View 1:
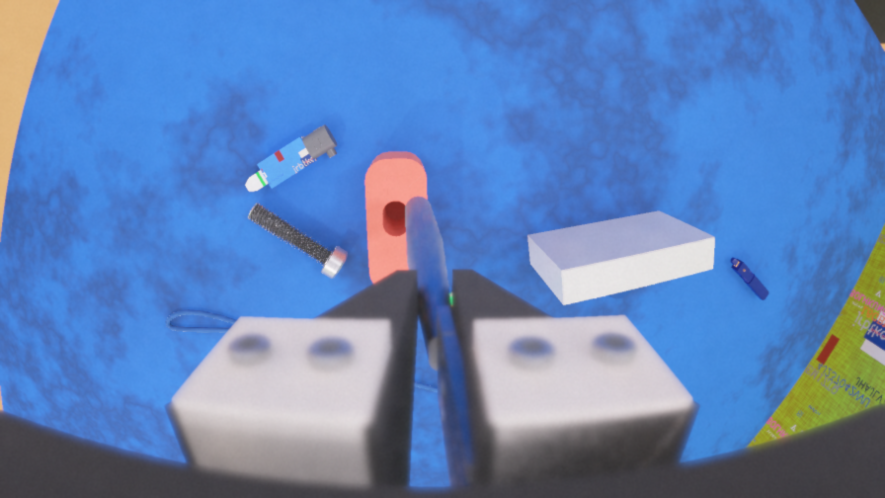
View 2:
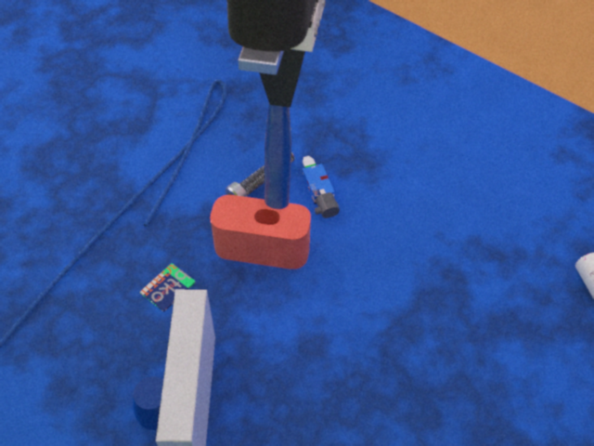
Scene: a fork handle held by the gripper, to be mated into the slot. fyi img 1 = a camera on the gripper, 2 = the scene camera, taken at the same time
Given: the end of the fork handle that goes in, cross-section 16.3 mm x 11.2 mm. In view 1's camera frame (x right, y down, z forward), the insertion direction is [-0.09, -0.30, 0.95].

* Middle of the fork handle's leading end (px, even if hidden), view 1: (418, 213)
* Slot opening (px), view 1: (395, 218)
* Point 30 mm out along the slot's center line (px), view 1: (395, 235)
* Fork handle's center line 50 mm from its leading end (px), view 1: (423, 243)
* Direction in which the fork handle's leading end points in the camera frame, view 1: [-0.08, -0.27, 0.96]
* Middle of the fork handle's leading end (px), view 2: (276, 205)
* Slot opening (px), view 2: (267, 216)
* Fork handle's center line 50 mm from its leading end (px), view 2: (277, 155)
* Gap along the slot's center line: 28.7 mm
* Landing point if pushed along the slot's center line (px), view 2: (277, 230)
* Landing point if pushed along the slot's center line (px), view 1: (415, 200)
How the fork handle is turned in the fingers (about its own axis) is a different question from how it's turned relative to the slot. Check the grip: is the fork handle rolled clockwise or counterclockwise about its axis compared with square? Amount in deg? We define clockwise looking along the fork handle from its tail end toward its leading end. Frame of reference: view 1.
0 degrees
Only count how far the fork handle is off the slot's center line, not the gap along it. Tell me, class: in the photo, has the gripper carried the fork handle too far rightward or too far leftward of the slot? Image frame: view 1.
It has carried it too far rightward.
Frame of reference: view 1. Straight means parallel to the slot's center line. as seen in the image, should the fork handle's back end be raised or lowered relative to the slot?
it should be lowered.
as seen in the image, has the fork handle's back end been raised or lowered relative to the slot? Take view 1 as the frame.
it's been raised.
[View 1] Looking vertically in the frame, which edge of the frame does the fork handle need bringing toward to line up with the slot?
The bottom edge
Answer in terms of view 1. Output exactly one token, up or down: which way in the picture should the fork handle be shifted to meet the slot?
down
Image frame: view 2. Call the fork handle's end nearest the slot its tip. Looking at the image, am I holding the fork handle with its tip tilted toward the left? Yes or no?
Yes
